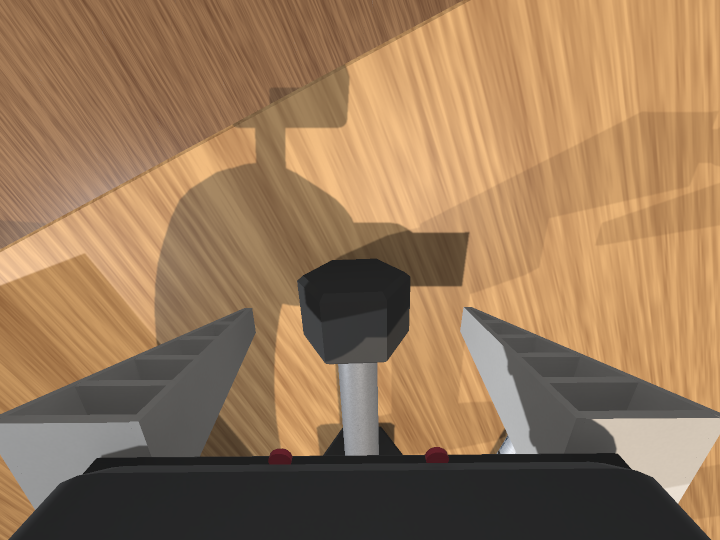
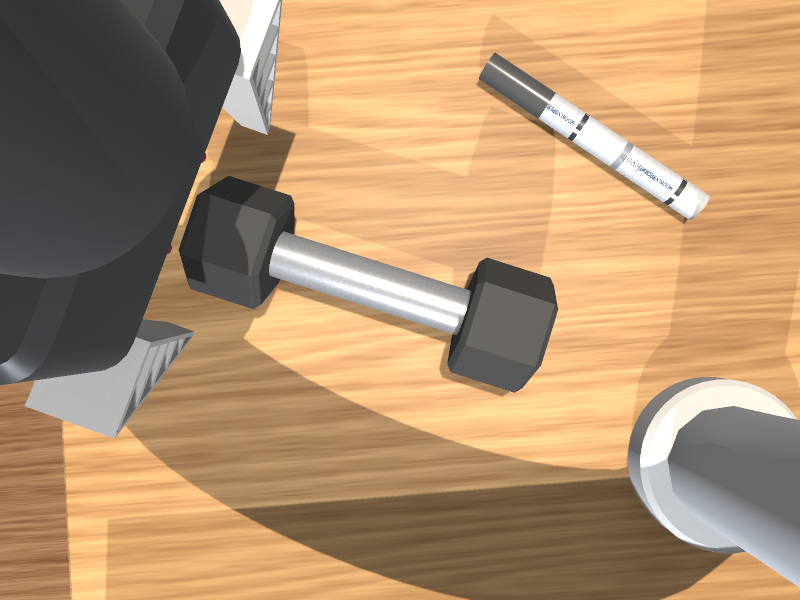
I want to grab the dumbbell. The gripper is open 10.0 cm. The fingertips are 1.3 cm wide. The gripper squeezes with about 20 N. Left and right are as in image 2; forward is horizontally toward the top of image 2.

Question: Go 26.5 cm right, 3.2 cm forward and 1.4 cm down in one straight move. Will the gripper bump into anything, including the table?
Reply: Yes.
